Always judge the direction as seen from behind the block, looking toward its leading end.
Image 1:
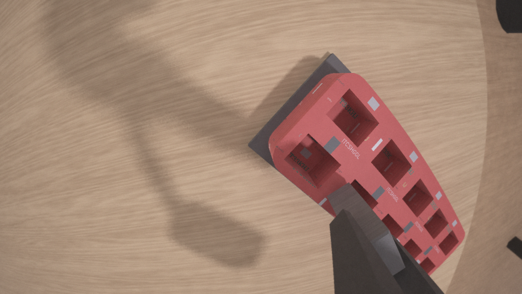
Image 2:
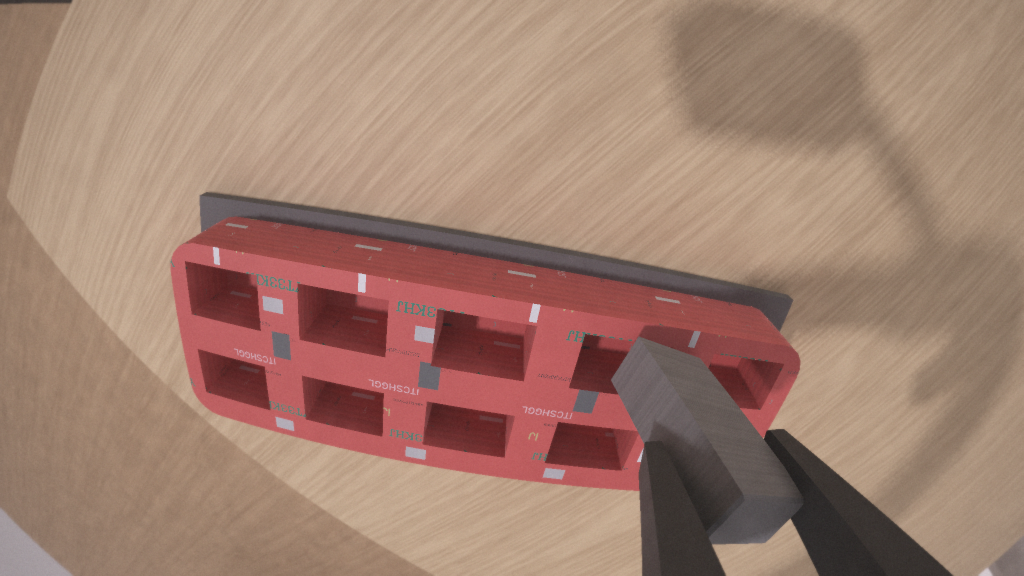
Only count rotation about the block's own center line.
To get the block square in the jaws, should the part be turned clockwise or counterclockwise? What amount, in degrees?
Counterclockwise, 25 degrees

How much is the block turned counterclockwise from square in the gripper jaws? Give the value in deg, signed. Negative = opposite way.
-25
